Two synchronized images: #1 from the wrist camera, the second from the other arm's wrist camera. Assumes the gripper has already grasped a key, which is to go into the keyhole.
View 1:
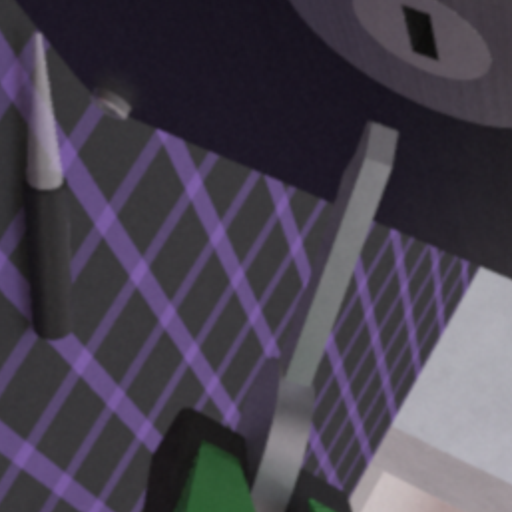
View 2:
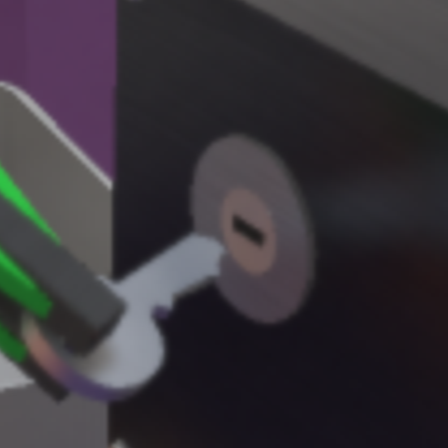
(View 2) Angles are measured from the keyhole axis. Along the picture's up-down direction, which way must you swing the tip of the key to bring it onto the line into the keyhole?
Downward
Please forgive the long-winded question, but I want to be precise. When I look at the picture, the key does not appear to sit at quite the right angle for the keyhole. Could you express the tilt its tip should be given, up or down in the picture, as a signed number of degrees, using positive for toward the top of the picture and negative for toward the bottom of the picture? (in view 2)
-11°
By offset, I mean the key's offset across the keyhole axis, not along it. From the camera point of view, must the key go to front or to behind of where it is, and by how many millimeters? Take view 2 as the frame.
To behind, 2.1 mm
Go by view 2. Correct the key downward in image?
No
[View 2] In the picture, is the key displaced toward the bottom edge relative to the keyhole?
Yes
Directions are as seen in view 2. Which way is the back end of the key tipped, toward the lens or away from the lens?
Toward the lens
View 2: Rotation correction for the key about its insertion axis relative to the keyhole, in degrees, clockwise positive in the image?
-30
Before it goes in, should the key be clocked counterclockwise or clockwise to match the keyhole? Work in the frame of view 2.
counterclockwise
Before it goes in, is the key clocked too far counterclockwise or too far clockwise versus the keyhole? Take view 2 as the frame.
clockwise
